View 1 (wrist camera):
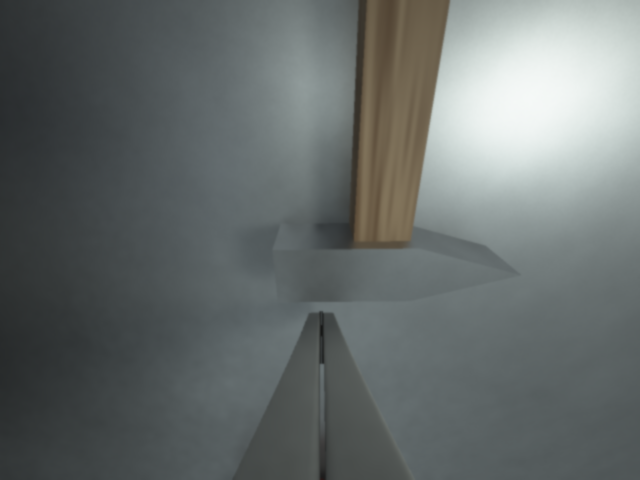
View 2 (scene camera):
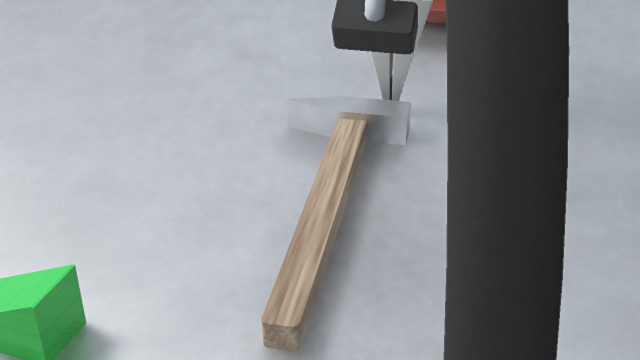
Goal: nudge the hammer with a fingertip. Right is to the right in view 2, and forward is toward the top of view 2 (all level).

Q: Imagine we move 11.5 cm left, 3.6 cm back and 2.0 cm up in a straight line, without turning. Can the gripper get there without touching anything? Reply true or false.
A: false
